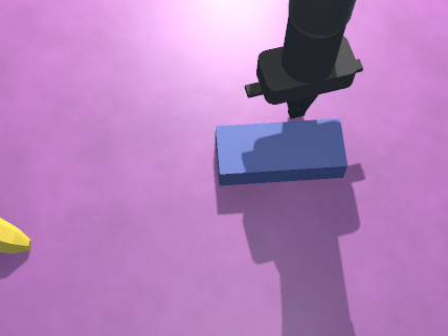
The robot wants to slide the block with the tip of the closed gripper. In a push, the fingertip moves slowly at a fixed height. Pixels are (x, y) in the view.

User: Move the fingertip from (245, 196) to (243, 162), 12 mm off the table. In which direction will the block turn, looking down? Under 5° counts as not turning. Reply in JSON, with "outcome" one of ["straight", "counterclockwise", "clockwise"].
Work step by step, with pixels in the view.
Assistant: In the view, it goes mostly up.
The center of mass is at (279, 152).
The push's line passes left of the center of mass.
Pushing up, left of the center of mass, turns it clockwise.
Answer: {"outcome": "clockwise"}
